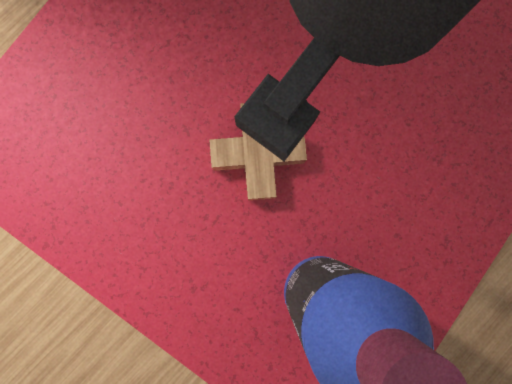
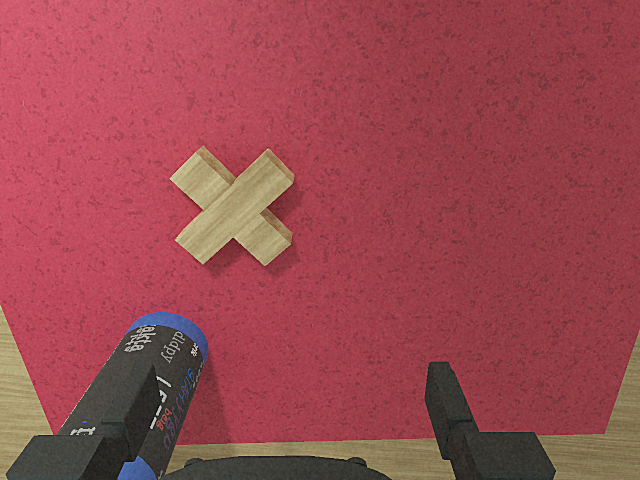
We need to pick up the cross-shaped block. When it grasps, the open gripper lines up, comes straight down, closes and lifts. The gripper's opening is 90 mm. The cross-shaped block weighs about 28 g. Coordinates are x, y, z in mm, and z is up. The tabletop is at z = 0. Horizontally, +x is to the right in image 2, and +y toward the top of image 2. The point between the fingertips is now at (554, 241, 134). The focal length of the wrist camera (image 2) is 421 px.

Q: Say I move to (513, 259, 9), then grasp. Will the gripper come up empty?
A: No.

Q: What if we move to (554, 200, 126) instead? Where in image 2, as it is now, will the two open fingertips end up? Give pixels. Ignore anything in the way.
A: (182, 450) and (410, 448)

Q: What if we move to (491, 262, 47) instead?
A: (86, 228) and (264, 226)
